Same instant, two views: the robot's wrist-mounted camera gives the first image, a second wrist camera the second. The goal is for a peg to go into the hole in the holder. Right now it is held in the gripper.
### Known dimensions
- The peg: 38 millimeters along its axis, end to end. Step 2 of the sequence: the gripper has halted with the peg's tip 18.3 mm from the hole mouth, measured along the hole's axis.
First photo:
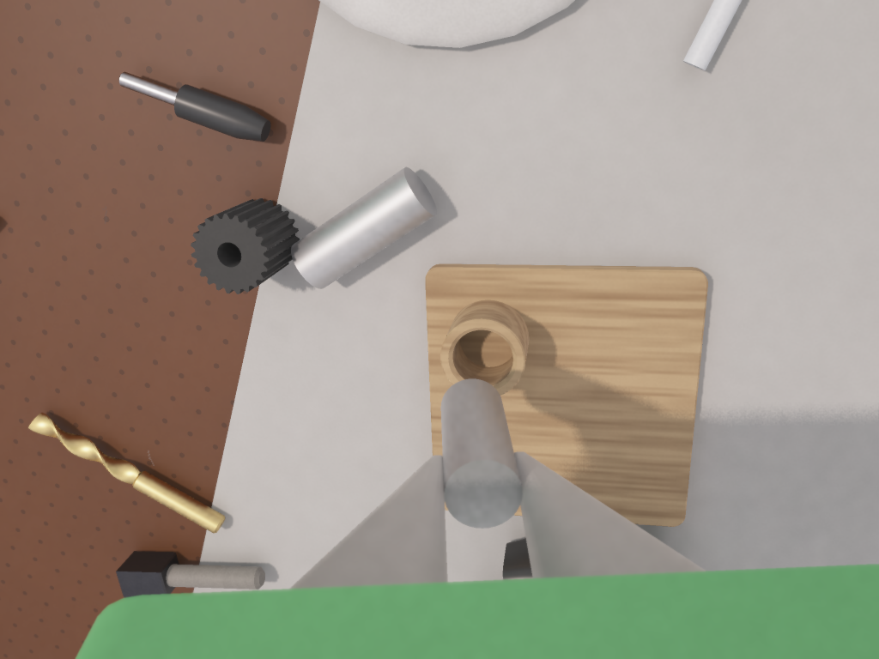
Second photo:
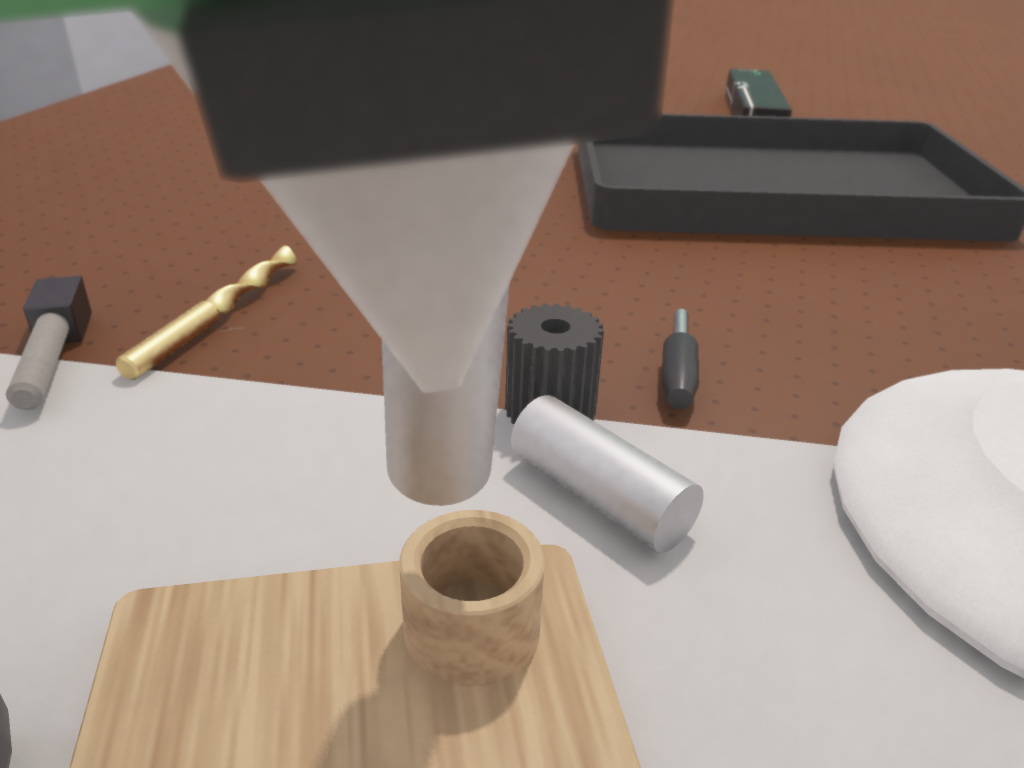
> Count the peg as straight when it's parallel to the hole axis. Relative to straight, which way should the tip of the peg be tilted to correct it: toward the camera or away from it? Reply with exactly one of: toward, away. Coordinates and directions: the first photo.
toward

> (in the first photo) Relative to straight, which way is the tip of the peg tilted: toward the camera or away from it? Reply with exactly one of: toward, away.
away

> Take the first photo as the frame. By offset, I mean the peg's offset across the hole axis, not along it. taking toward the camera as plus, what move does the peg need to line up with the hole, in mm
+4.5 mm

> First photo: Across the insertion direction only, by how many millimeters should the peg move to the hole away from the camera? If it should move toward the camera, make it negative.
-4.5 mm

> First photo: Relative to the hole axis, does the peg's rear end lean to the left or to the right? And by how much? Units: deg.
10° right

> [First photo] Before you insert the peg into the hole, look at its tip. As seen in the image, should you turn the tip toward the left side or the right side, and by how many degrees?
The right side, 10 degrees
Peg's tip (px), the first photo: [471, 407]
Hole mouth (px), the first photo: [482, 359]
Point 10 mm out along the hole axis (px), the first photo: [477, 375]
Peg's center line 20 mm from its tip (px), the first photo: [477, 447]
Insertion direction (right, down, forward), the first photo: [0.17, -0.34, 0.92]
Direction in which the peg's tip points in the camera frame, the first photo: [-0.01, -0.32, 0.95]
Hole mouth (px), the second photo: [472, 556]
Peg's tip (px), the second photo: [439, 464]
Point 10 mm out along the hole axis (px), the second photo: [472, 507]
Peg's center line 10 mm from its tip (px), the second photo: [440, 414]
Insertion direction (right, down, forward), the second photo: [-0.03, 0.84, 0.55]
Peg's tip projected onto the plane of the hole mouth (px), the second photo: [441, 558]
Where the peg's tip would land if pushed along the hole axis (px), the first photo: [481, 376]

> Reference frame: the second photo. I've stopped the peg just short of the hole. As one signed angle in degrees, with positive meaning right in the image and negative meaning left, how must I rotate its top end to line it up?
-2°

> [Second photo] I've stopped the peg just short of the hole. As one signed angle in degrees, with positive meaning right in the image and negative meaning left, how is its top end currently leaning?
2°
